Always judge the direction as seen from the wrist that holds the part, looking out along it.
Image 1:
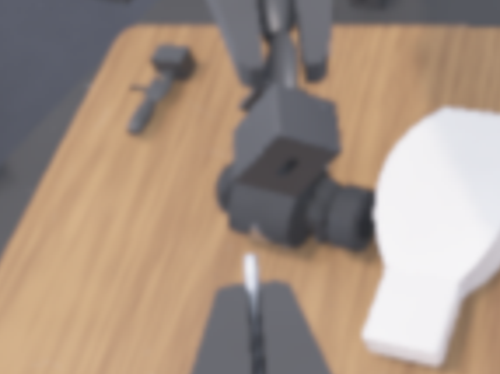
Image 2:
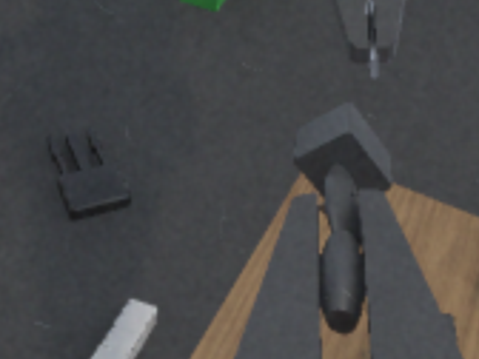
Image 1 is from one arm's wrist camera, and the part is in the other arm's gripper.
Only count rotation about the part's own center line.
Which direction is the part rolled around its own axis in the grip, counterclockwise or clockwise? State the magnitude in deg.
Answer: Counterclockwise, 30°

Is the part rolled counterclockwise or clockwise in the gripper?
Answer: Counterclockwise
